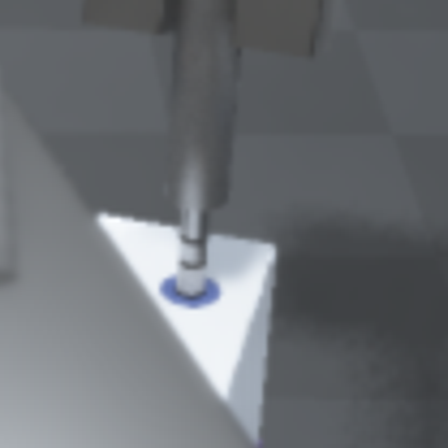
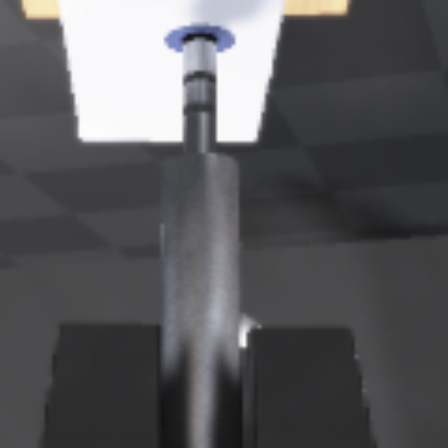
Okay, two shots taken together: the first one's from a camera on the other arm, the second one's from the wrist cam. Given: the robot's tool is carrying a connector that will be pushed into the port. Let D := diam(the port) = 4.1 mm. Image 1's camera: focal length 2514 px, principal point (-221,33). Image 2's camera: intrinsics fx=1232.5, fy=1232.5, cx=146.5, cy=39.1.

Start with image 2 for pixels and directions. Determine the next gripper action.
It's lined up and straight, so guide it straight in.
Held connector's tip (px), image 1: (189,290)
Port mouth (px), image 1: (190,290)
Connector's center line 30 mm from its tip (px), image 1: (204,79)
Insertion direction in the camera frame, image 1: [0.01, 0.88, 0.47]
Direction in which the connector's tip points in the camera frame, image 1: [0.02, 0.88, 0.47]
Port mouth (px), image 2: (199,40)
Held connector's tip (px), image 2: (199,42)
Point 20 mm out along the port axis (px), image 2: (201,219)
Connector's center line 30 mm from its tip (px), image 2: (200,321)
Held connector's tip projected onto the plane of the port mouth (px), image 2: (199,40)
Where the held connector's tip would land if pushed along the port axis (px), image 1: (189,291)
